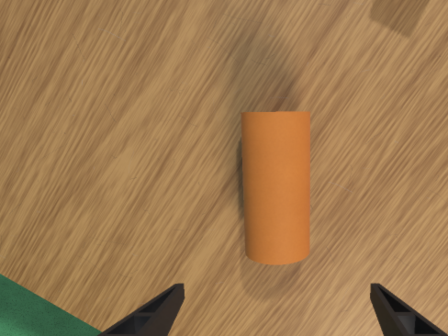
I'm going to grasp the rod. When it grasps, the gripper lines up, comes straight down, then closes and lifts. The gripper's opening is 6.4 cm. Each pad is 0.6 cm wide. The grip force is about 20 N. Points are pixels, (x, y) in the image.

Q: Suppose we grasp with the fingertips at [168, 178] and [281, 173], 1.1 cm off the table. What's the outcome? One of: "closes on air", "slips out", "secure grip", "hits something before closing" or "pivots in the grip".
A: hits something before closing
